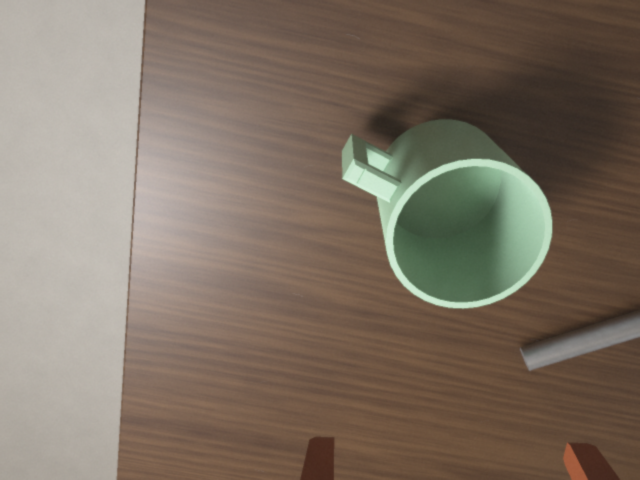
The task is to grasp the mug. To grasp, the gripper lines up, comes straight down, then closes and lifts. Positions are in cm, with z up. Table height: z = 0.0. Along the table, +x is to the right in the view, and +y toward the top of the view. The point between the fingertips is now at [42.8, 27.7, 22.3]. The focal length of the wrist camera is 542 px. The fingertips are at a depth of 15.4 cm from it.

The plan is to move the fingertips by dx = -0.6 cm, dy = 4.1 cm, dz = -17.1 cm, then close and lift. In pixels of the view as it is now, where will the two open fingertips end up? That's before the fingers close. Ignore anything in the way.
[326, 146] and [447, 147]

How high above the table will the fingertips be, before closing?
5.2 cm

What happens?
A finger hits the mug on the way in.
